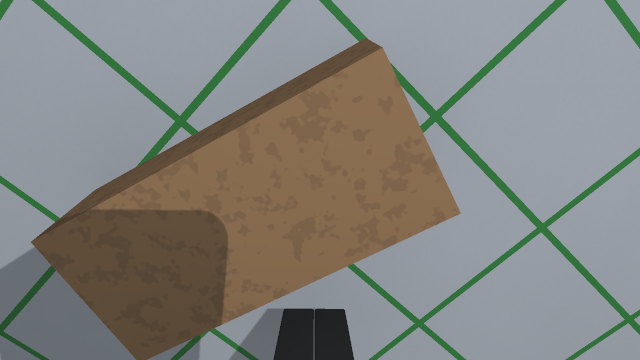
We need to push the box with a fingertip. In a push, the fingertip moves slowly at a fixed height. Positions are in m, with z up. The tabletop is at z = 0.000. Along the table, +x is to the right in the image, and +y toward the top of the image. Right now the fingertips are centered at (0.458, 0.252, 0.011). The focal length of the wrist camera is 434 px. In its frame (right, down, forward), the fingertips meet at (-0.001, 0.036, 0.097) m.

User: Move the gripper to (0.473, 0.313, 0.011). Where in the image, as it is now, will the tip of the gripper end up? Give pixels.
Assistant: (401, 59)

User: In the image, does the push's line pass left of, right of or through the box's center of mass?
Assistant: Right of it

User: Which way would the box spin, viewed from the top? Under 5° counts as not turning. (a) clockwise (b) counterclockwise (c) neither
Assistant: b
